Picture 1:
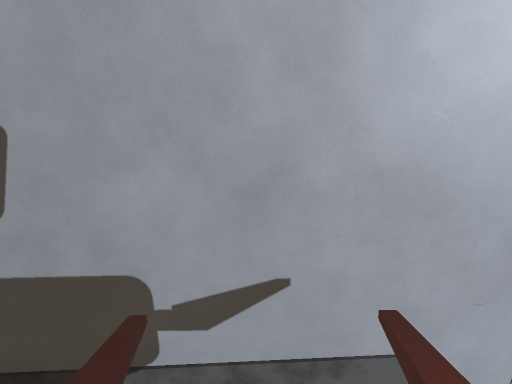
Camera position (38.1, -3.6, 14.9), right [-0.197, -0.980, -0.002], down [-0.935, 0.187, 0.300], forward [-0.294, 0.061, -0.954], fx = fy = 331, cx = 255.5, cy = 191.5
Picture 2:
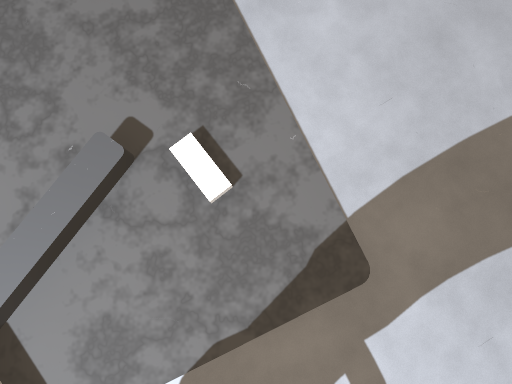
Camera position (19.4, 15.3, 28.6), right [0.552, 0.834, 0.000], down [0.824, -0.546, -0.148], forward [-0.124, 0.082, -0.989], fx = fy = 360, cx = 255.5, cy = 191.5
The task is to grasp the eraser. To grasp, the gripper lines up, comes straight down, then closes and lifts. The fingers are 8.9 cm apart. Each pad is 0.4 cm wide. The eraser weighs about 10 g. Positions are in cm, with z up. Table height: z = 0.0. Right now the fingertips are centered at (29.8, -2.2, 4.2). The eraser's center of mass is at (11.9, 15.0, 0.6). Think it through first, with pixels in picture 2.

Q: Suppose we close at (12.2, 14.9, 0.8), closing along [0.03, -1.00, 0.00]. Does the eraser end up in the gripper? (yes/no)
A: Open fingertips: (152, 202) and (247, 139)
Their height above the table: 0.8 cm
Way in: clear.
The fingers overlap it by 0.3 cm from their tips.
Width at the pads: 2.1 cm
Once gripped, the pads press on it head-on.
Weight: about 10 g
Center of mass: (201, 168), 0.2 cm horizontally from the middle of where it's gripped
The pads can hold that.
Answer: yes
